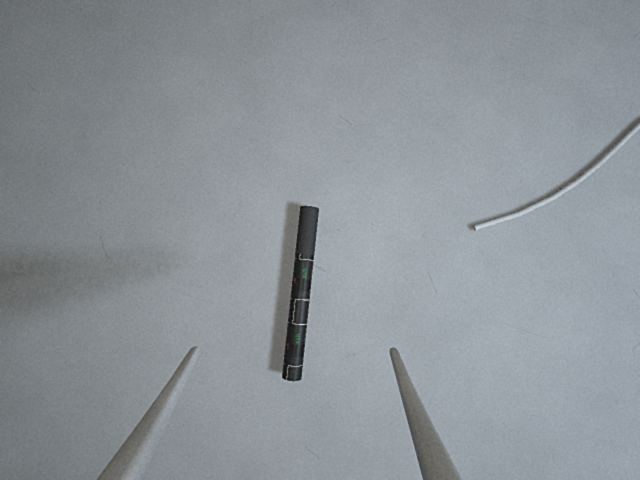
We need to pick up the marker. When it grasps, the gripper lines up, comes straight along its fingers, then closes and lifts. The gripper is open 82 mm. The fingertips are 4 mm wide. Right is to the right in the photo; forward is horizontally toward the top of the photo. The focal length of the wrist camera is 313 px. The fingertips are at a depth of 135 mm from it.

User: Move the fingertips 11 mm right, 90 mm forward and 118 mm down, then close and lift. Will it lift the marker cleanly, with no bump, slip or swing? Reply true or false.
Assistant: false
